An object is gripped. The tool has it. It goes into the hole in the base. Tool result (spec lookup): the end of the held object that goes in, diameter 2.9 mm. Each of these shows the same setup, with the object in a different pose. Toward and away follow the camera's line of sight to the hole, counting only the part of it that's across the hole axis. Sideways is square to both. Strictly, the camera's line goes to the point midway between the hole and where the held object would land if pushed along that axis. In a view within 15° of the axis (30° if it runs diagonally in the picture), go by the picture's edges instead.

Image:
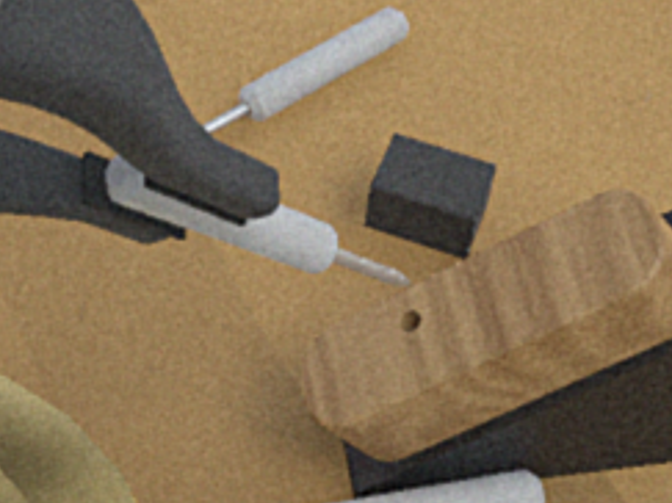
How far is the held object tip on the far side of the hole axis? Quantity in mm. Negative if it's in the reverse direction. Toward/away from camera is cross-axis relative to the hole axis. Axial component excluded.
5.3
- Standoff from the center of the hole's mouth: 0.6 mm

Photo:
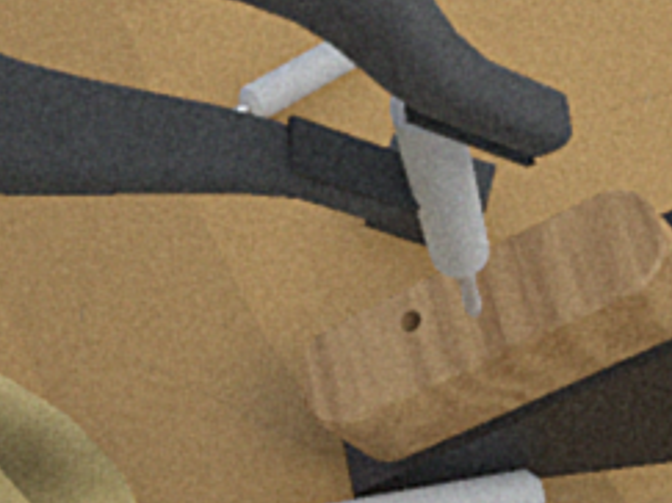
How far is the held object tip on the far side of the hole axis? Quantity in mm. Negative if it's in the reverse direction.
-17.5
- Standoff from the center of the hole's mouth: 8.7 mm

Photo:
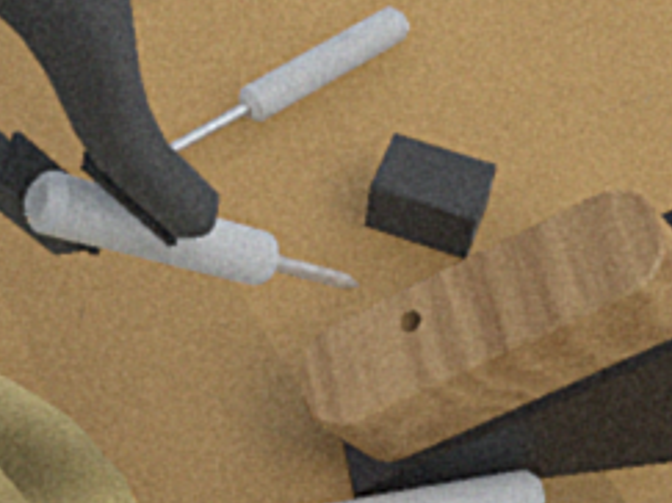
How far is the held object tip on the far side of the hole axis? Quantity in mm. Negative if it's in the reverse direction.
3.1
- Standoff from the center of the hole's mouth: 14.8 mm

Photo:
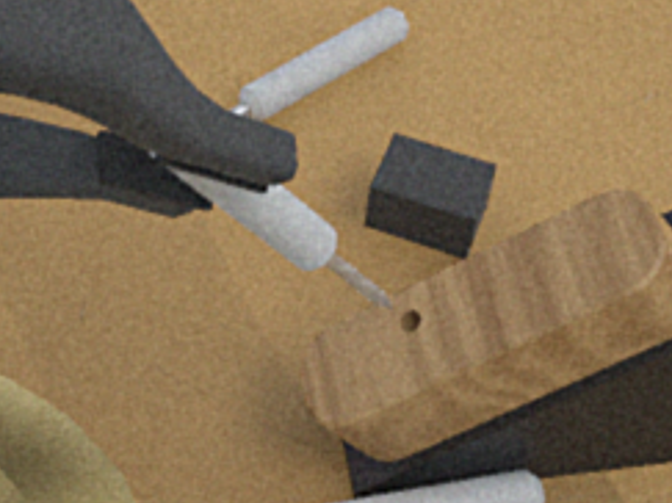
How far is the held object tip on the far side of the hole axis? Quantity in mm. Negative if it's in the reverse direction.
4.3
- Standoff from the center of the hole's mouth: 1.5 mm

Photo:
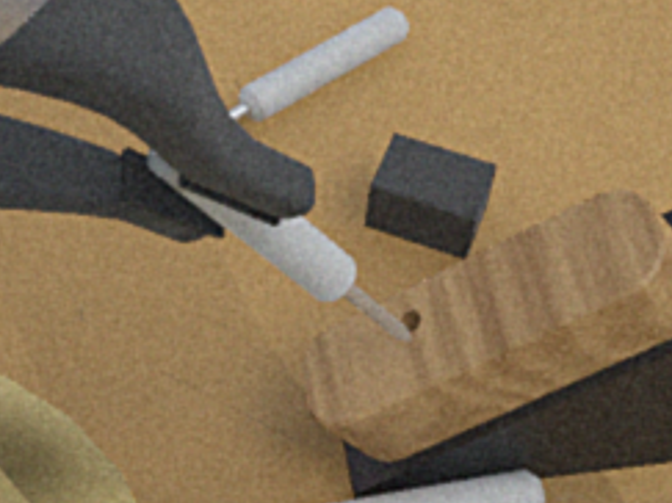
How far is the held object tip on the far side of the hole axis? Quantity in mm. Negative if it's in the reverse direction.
-3.3
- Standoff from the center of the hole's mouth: 0.2 mm

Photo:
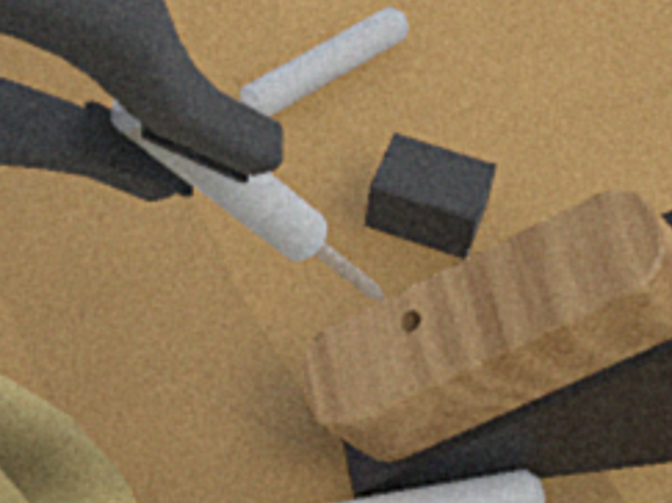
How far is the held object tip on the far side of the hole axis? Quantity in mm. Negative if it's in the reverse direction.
0.0
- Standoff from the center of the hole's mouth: 9.9 mm

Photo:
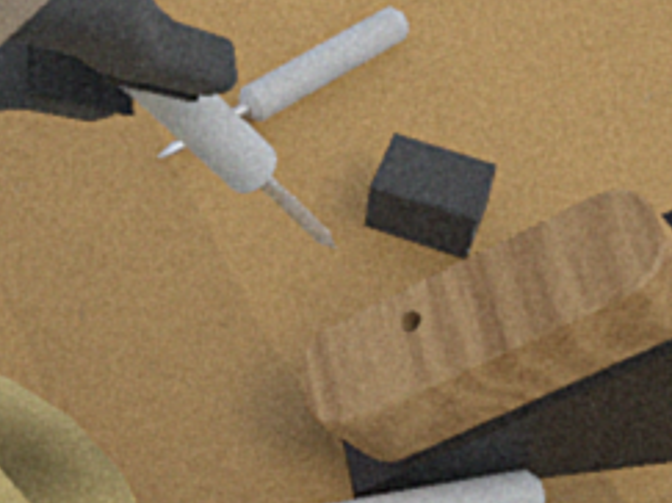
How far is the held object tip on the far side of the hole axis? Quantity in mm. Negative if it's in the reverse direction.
1.7
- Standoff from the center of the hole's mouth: 28.0 mm

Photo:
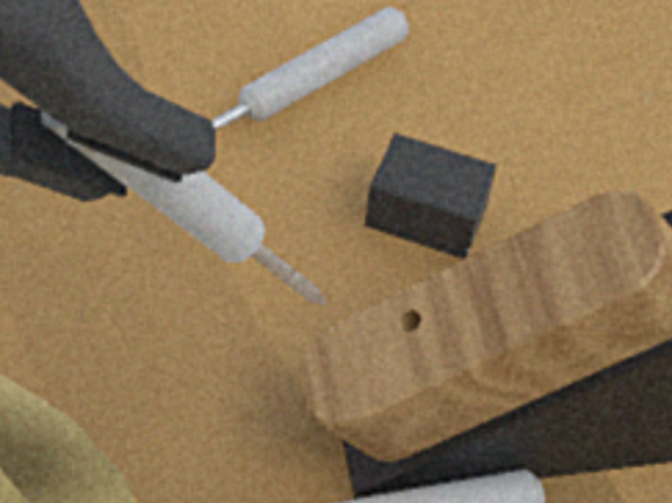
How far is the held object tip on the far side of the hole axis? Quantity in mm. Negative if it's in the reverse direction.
4.5
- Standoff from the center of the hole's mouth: 17.2 mm
